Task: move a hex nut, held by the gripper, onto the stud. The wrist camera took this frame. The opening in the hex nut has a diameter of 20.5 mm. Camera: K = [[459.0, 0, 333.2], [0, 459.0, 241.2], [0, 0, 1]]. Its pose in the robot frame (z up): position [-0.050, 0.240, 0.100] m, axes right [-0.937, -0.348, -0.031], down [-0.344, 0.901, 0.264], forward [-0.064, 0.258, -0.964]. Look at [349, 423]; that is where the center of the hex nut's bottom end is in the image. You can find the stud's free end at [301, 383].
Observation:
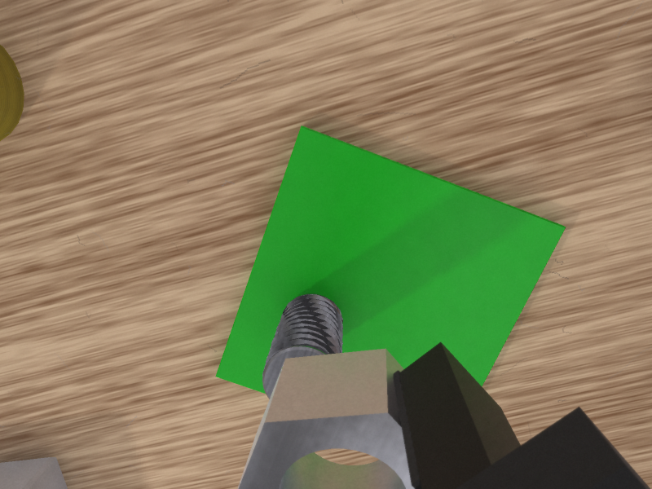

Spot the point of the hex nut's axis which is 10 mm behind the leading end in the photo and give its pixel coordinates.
[345, 464]
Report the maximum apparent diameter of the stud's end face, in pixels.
74
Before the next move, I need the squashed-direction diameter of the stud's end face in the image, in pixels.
65
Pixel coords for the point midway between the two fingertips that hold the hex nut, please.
[350, 457]
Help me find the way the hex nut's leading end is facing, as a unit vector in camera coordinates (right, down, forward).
[0.09, -0.34, 0.94]
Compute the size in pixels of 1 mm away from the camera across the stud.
3.6
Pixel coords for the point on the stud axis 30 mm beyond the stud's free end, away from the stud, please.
[284, 475]
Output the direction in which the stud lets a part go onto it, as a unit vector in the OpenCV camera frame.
[0.03, -0.26, 0.96]
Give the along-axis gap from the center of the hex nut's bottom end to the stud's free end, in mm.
22.7
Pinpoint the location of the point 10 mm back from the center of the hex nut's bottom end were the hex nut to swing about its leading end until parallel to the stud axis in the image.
[349, 461]
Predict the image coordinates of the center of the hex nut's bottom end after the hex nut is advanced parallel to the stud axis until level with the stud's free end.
[349, 362]
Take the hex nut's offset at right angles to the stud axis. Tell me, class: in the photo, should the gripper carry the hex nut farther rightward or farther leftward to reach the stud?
It should carry it farther leftward.
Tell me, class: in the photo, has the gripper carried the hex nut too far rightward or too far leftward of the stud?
It has carried it too far rightward.
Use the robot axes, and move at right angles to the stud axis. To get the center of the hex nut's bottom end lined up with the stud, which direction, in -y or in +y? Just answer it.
+y
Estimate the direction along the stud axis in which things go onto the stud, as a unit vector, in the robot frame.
[0.00, 0.00, -1.00]
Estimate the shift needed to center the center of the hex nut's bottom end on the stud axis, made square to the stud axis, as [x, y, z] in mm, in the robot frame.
[8.9, 9.4, 0.0]
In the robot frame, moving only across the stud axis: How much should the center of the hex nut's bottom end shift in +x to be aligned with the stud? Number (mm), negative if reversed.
8.9
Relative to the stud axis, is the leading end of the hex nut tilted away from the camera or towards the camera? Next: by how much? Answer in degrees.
5° towards
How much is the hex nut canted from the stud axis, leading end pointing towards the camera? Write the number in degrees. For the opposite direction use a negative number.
5
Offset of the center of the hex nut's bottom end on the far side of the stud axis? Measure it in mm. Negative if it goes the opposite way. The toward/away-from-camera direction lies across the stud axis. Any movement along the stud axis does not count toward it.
-6.7
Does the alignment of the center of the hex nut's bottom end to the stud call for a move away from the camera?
yes
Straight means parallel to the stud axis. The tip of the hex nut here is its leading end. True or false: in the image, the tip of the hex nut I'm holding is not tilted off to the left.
True
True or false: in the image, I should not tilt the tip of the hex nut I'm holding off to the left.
False
